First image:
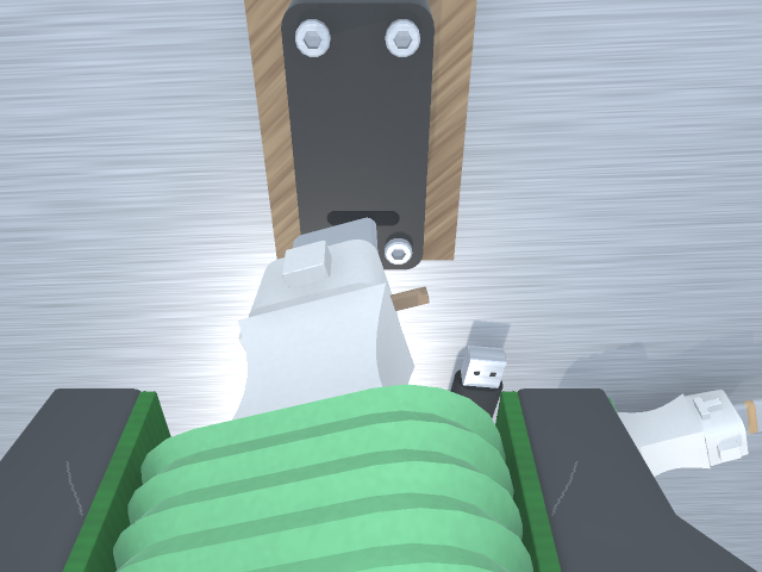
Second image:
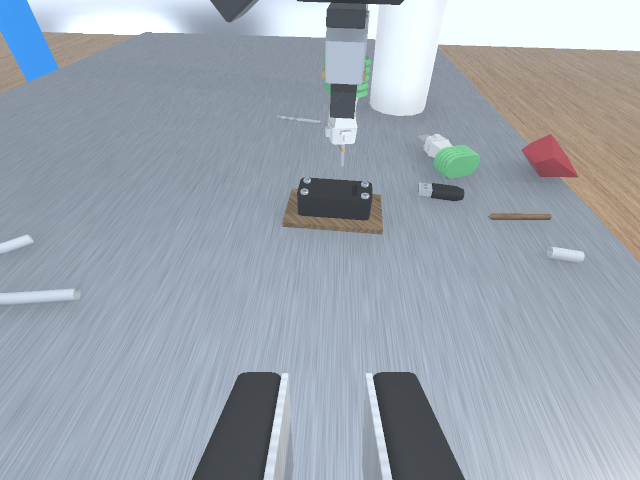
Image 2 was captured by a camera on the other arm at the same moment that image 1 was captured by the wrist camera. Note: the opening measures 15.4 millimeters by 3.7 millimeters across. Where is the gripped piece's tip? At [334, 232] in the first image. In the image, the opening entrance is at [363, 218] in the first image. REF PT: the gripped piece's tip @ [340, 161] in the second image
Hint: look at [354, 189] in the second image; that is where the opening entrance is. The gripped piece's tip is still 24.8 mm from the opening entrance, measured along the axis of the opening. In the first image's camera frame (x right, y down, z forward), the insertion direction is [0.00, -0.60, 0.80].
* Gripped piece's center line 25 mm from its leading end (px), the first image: [330, 332]
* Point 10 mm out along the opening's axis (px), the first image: [362, 244]
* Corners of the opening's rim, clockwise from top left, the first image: [326, 210], [399, 210], [399, 225], [327, 225]
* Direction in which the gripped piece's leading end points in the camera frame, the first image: [-0.04, -0.60, 0.80]
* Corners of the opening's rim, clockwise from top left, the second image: [352, 184], [356, 184], [356, 195], [351, 195]
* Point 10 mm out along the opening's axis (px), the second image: [355, 178]
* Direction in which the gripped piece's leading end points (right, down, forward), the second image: [-0.02, 0.78, 0.63]
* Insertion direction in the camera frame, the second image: [-0.02, 0.75, 0.66]
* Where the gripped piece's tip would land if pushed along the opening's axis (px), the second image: [338, 191]
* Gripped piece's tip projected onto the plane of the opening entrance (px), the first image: [342, 166]
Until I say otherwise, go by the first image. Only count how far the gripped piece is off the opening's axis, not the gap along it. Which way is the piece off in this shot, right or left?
It's off to the left.
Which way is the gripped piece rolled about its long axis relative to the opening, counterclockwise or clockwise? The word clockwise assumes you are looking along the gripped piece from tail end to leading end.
Counterclockwise
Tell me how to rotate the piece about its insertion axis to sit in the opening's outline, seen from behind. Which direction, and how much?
Clockwise, 16 degrees
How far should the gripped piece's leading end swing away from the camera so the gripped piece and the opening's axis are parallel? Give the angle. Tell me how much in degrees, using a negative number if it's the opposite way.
0
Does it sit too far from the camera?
No.
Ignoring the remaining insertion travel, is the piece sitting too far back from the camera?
No.
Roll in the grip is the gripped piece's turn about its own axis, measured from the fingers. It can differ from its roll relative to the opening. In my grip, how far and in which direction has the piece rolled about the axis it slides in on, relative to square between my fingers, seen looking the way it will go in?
16° counterclockwise
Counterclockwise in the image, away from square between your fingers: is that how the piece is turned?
Yes
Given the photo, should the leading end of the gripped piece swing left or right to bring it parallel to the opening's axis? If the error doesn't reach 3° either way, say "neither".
neither
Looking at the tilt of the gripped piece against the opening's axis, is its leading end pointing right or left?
Left
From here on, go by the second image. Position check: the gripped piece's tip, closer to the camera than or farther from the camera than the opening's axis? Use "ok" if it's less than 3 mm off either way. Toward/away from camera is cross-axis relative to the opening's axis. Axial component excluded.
Closer
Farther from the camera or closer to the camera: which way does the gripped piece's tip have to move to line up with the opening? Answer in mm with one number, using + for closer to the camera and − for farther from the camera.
-4
